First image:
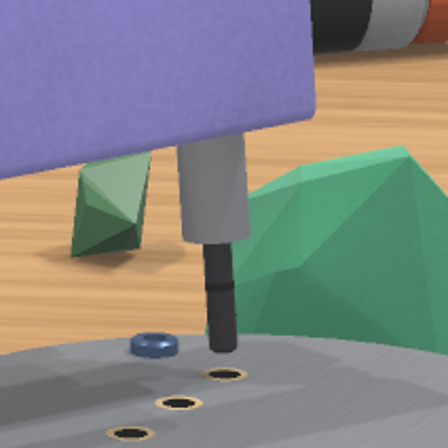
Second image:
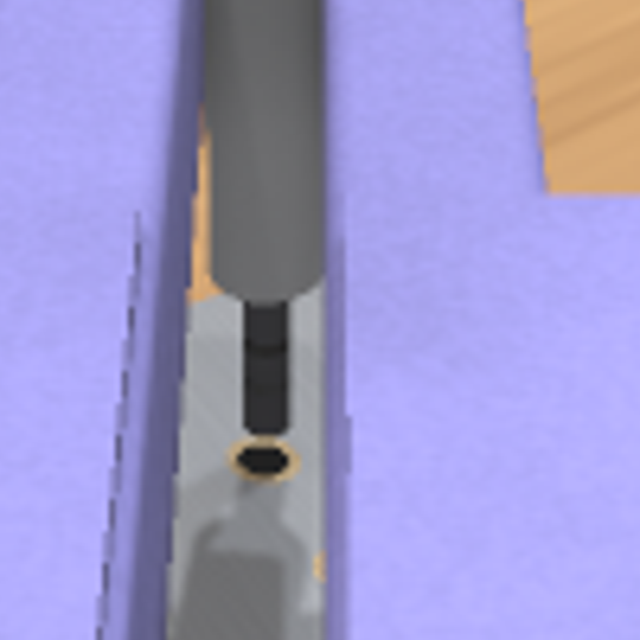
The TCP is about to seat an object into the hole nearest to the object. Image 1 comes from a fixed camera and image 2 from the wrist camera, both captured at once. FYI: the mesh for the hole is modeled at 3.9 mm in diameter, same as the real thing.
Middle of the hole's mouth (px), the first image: (224,374)
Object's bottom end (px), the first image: (223,351)
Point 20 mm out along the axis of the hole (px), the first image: (226,212)
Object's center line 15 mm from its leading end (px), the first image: (216,228)
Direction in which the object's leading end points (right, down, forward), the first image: [0.07, 0.99, 0.12]
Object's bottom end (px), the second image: (267,429)
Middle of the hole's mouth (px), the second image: (263,460)
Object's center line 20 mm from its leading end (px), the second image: (265,199)
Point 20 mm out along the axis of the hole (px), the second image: (284,229)
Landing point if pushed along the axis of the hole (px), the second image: (264,461)
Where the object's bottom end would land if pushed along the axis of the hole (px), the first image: (223,375)
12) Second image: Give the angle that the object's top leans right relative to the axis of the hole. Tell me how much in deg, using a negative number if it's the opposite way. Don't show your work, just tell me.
-5
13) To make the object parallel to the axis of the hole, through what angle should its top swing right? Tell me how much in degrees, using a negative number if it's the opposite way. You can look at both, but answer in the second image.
5
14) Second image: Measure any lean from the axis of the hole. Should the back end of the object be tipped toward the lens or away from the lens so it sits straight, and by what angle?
Away from the lens, 2°
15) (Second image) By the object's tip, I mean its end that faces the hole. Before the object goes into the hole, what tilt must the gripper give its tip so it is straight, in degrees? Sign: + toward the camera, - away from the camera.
+2°
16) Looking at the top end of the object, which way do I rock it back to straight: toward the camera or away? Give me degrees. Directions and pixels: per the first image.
Toward the camera, 3°
